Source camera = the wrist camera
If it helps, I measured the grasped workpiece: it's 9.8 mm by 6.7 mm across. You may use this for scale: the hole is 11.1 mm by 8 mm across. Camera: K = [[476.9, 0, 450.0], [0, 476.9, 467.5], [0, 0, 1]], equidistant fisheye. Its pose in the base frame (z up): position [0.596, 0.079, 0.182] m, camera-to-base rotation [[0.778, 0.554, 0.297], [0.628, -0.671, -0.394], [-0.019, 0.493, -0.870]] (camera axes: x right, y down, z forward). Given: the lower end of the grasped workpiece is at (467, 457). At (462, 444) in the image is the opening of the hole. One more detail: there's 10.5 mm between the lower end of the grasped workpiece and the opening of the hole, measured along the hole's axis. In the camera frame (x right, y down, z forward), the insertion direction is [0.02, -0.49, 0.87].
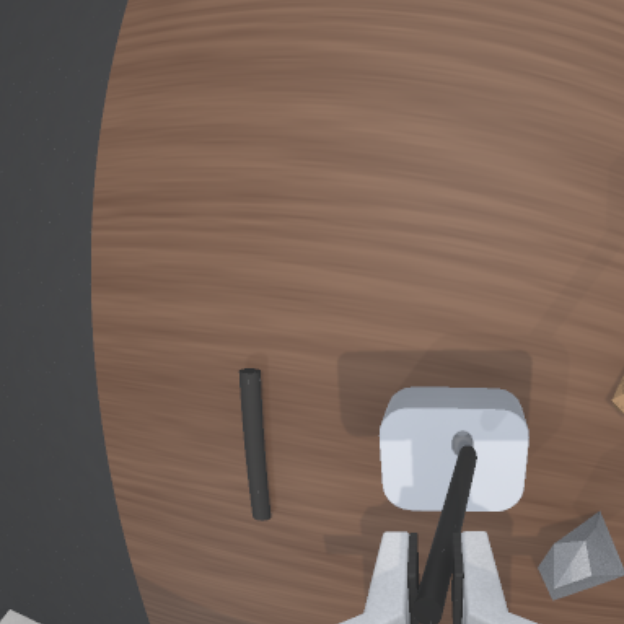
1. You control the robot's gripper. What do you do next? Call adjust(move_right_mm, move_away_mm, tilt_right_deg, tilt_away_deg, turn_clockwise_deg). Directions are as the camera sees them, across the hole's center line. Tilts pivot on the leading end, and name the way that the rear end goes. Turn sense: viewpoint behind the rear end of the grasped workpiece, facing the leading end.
adjust(-1.8, 0.1, 8, 0, 0)

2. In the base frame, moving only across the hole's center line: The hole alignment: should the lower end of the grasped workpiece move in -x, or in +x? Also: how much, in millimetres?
-x, 1.3 mm

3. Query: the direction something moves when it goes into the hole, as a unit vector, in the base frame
[0.00, 0.00, -1.00]

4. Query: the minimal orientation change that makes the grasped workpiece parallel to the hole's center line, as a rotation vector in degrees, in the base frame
[-5, 6, 0]
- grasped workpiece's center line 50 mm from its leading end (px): (445, 545)
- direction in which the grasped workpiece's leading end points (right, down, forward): [0.15, -0.49, 0.86]
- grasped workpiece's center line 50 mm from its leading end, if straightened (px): (469, 546)
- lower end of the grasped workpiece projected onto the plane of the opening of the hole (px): (467, 444)
